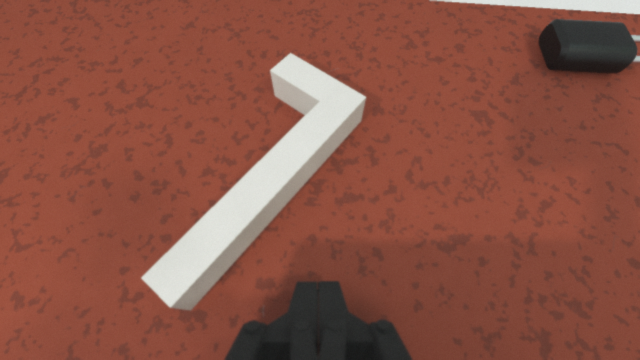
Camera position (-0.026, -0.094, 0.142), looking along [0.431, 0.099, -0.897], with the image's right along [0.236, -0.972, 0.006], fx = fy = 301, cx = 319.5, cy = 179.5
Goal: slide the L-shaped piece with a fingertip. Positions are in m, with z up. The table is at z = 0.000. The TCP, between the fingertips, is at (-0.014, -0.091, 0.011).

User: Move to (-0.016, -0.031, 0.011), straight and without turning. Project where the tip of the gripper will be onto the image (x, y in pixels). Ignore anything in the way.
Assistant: (181, 265)

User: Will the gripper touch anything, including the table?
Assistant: Yes
